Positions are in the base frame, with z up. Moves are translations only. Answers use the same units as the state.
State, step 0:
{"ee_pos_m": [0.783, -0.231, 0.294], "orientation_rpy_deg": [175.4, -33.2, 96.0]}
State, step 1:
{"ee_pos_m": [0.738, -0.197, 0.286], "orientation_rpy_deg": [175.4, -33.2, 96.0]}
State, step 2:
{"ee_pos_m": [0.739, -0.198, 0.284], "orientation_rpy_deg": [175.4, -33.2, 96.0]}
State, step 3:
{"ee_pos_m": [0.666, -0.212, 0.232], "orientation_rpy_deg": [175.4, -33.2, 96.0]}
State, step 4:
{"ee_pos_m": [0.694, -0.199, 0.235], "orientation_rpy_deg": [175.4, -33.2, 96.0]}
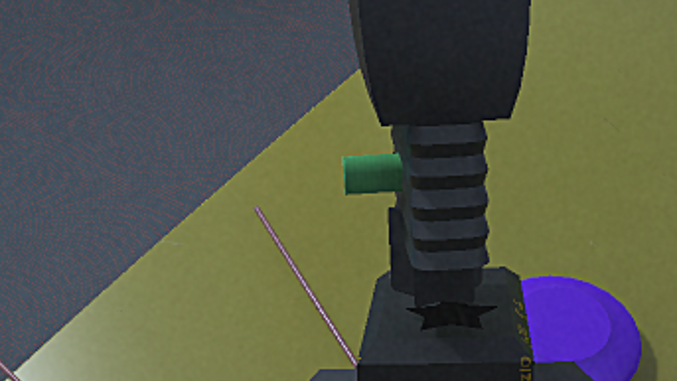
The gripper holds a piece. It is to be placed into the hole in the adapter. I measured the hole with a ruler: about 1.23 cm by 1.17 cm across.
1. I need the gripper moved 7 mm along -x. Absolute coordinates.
[0.687, -0.199, 0.235]
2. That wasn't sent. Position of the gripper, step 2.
[0.739, -0.198, 0.284]
